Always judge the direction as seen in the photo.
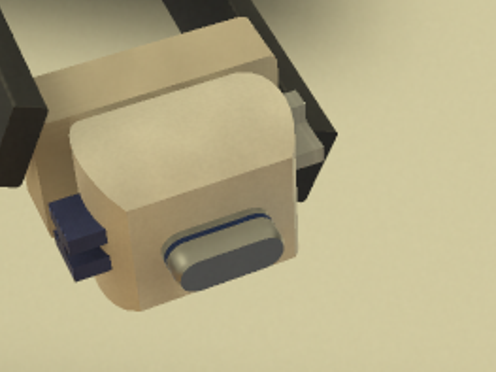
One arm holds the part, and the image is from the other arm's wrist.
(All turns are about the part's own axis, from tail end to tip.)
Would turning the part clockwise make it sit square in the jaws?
yes
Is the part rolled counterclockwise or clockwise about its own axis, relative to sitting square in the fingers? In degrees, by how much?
25° counterclockwise
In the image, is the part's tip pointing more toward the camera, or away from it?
toward
